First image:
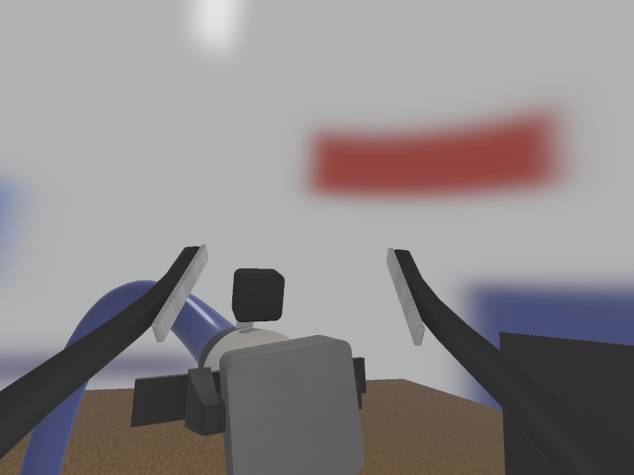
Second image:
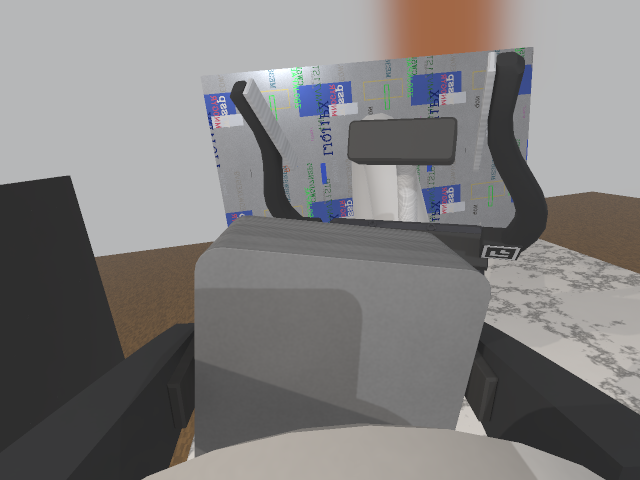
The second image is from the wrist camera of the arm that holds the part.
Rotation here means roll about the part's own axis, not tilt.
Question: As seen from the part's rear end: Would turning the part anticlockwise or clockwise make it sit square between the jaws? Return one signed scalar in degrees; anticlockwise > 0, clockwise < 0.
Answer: 6.1
